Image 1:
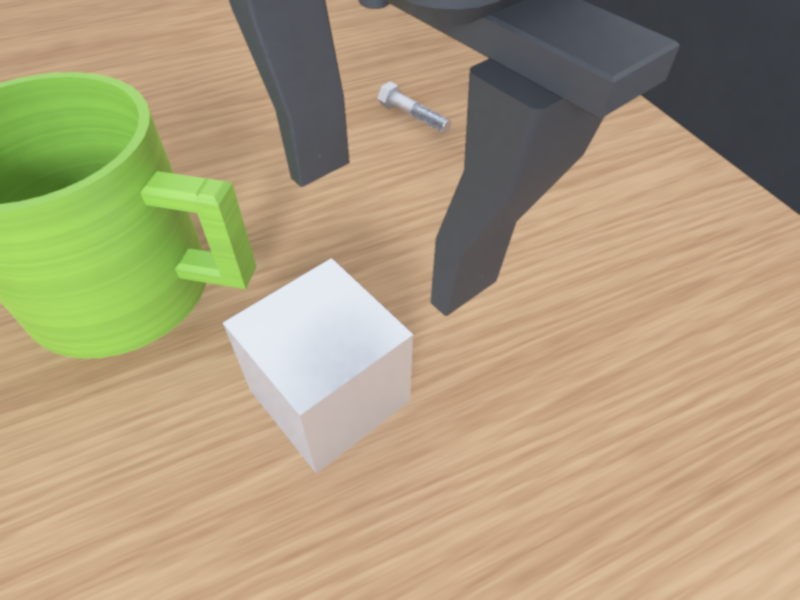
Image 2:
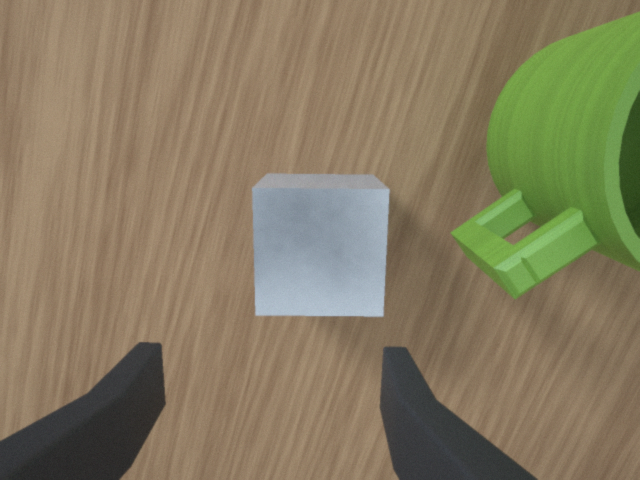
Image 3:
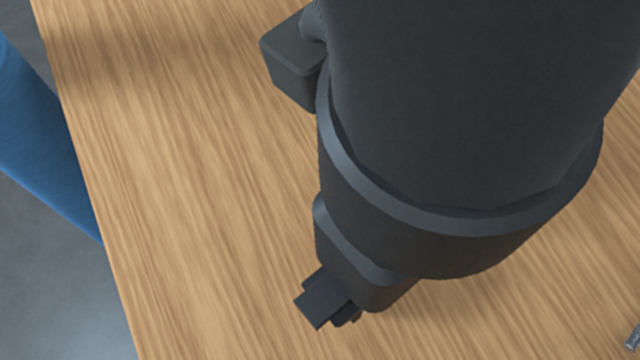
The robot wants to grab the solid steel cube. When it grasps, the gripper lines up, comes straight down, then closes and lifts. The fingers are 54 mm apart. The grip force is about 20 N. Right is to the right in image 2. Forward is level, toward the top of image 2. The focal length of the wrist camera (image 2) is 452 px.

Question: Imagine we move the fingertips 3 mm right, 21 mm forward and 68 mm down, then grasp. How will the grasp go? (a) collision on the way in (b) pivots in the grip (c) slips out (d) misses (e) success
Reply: a
